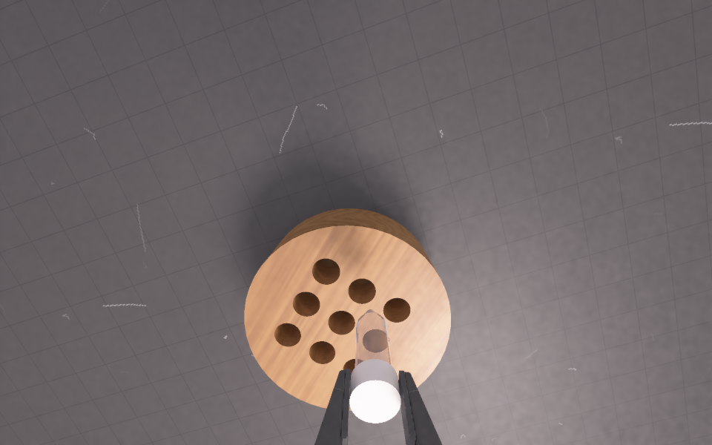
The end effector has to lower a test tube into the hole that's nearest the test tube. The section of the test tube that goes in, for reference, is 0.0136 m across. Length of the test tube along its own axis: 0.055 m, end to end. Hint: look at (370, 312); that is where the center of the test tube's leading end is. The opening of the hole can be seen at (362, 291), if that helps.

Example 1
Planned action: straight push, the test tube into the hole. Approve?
No. Move the test tube 4.1 mm to the left and 2.7 mm toward the viewer. Then push it straight in.
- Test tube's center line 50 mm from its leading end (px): (374, 389)
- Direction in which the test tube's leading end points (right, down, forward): [0.01, -0.25, 0.97]
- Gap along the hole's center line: 17.2 mm
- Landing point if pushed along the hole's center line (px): (369, 295)
